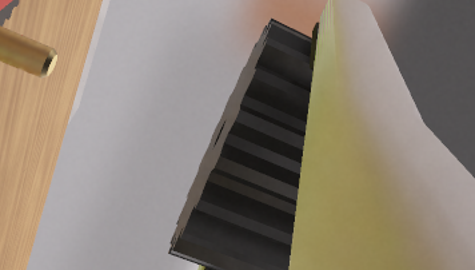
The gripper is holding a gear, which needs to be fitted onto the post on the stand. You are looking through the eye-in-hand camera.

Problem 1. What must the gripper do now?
It's lined up and straight, so slide it straight on.
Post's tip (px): (52, 65)
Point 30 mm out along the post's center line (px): (225, 137)
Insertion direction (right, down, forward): [-0.88, -0.38, -0.28]
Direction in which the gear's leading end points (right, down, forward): [-0.88, -0.39, -0.28]
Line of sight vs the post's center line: 80 degrees
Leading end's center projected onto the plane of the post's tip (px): (52, 64)
